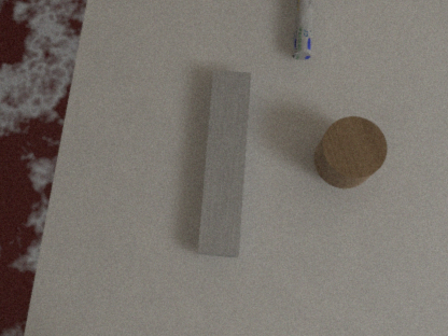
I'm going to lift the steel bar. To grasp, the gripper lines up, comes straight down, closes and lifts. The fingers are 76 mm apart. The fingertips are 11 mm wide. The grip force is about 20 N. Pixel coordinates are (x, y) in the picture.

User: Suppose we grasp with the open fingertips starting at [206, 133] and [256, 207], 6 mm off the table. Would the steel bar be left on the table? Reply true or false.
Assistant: true
